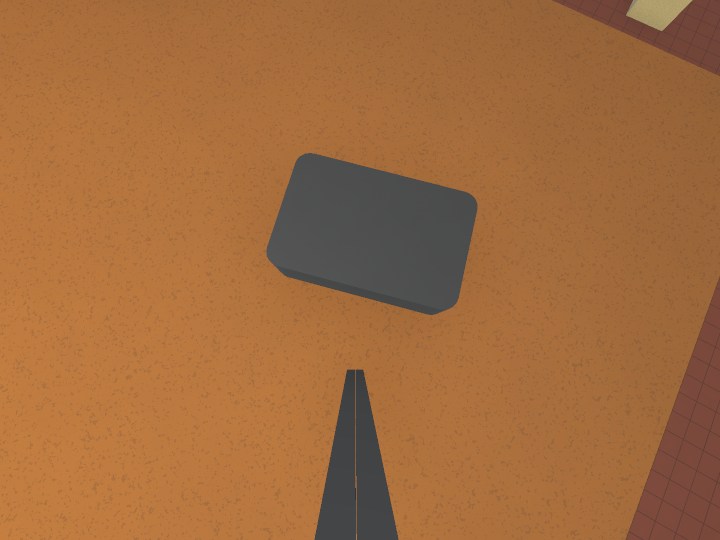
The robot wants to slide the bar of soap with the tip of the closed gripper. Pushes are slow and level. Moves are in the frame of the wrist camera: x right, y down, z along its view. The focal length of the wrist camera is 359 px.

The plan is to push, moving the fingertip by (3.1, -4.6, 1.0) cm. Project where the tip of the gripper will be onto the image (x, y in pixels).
(425, 270)

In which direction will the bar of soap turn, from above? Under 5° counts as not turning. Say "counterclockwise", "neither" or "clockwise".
counterclockwise
